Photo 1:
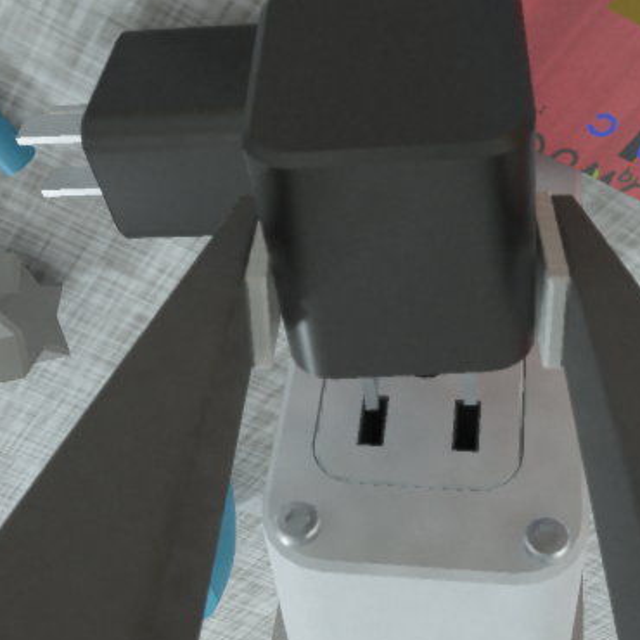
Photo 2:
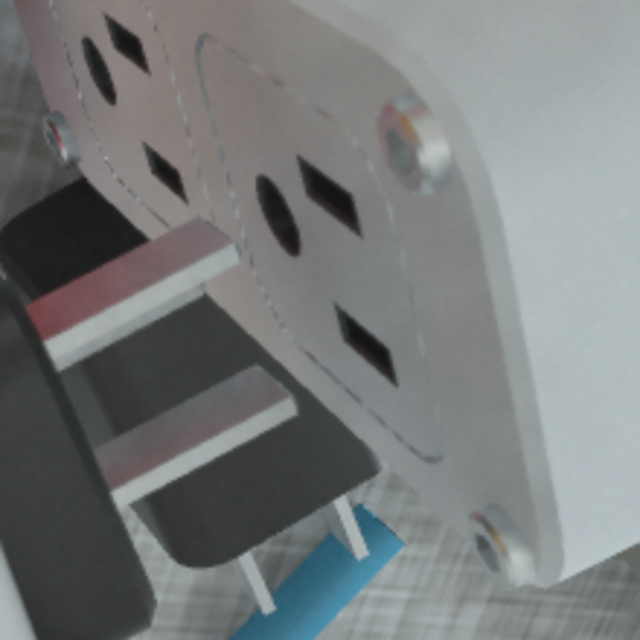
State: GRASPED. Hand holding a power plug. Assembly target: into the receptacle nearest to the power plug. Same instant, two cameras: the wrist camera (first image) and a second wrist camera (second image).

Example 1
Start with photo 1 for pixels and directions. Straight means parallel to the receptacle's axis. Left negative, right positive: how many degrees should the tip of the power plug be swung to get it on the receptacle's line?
-3°
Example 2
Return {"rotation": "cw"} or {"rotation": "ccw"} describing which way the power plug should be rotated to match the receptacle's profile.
{"rotation": "cw"}
